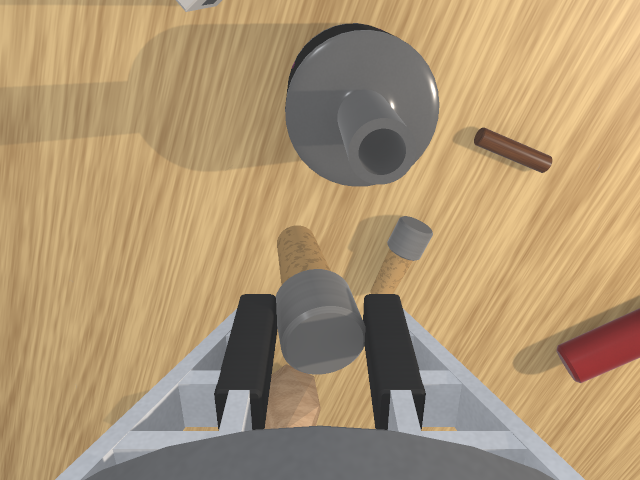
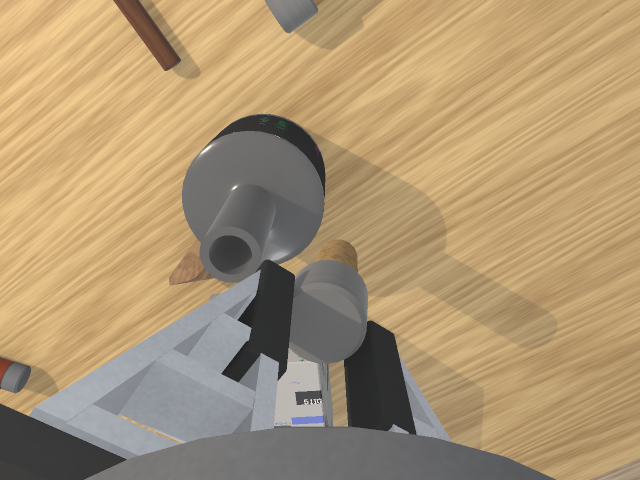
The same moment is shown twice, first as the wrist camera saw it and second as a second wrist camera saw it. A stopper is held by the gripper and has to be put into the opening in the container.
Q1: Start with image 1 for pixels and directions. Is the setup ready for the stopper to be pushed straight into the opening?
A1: No. Tilt the stopper's tail end 8° left and 4° towards the camera, pivoting on its tip. Shift the stopper 29.6 mm right and 17.9 mm towards the camera. Then push it straight in.
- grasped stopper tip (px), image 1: (296, 242)
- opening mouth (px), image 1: (382, 152)
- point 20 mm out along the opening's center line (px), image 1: (394, 175)
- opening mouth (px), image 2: (230, 255)
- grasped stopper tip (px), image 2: (338, 257)
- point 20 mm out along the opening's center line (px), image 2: (217, 285)
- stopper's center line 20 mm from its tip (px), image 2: (332, 282)
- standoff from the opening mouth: 11.0 mm
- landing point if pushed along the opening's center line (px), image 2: (337, 242)
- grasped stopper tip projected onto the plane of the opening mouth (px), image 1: (296, 226)
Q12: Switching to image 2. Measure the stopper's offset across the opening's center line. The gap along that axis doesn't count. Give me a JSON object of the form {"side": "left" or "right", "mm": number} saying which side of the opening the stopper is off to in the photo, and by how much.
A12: {"side": "right", "mm": 32.5}
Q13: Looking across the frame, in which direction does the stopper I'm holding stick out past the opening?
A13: To the right.
